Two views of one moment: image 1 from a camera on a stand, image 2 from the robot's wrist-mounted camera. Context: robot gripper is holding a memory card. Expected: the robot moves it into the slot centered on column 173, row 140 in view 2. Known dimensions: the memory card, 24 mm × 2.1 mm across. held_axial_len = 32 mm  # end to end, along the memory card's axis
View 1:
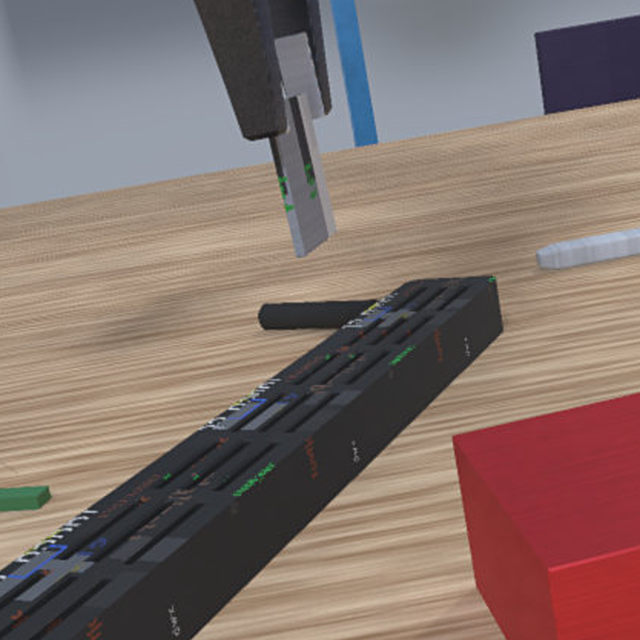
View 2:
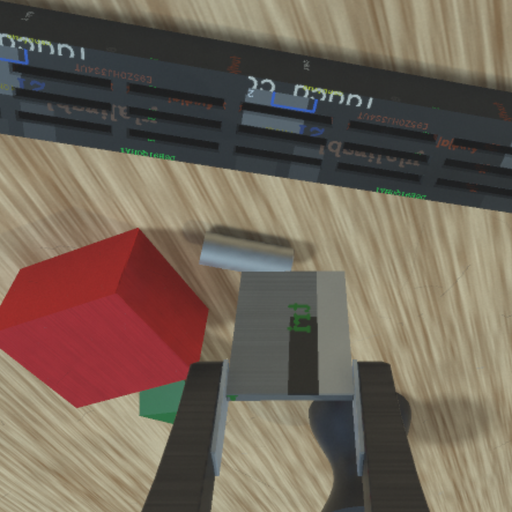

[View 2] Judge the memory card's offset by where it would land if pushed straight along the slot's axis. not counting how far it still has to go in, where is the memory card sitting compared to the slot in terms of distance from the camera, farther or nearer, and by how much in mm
farther, 4.7 mm

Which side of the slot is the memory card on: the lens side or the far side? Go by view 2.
the far side

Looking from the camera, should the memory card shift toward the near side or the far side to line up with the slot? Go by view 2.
Near side

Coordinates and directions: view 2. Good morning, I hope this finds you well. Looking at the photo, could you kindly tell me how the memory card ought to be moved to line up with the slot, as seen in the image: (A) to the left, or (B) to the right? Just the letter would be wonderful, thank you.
A

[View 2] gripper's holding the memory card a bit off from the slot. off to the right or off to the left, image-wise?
to the right

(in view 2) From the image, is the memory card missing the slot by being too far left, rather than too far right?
No

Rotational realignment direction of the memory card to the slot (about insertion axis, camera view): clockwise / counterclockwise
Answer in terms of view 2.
clockwise

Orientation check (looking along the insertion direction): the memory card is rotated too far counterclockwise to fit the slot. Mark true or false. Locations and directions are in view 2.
True

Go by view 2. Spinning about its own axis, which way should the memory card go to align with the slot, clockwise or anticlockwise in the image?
It should go clockwise.

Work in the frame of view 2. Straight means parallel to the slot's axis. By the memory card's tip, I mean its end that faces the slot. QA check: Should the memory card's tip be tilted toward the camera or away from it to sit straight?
The tip should be tilted 2.7° toward the camera.
